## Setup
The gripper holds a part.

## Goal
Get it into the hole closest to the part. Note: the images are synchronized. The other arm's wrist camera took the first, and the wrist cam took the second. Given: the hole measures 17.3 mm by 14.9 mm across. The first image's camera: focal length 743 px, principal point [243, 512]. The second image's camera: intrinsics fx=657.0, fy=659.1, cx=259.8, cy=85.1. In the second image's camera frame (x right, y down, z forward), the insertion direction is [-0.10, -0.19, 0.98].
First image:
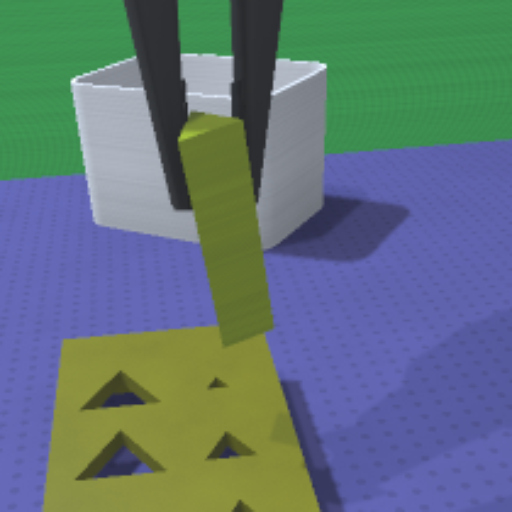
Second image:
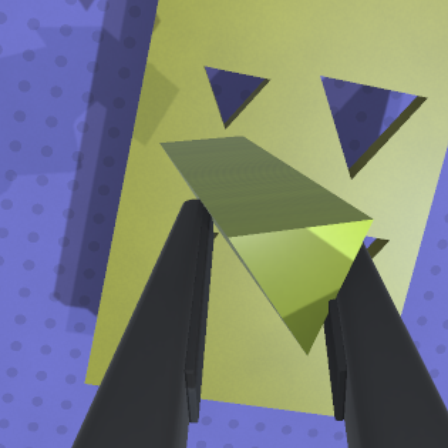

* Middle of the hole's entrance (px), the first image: [229, 448]
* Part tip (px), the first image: [243, 330]
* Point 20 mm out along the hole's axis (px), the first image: [226, 395]
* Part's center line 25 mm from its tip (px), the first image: [229, 256]
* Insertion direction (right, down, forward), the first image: [0.04, 0.75, 0.66]
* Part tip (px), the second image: [202, 163]
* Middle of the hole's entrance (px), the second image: [233, 92]
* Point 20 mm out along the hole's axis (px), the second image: [239, 109]
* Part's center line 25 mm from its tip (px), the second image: [231, 193]
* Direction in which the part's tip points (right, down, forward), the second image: [-0.27, -0.08, 0.96]
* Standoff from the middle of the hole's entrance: 37 mm
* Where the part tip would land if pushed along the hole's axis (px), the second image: [200, 118]
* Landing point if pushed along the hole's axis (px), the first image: [247, 431]
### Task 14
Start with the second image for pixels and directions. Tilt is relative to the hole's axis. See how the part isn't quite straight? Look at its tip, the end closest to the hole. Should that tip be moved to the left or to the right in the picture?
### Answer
Right
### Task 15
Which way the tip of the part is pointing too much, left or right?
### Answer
It points too much to the left.
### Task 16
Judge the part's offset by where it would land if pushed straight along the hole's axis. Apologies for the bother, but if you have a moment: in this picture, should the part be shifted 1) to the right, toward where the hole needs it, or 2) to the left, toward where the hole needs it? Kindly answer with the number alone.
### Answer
1
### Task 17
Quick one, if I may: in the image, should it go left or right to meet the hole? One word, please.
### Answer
right
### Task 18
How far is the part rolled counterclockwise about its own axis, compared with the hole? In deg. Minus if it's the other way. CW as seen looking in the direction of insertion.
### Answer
+14
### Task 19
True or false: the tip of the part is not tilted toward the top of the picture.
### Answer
True
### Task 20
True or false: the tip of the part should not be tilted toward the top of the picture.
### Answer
False
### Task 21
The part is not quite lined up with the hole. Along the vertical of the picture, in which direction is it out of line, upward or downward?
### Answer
Downward
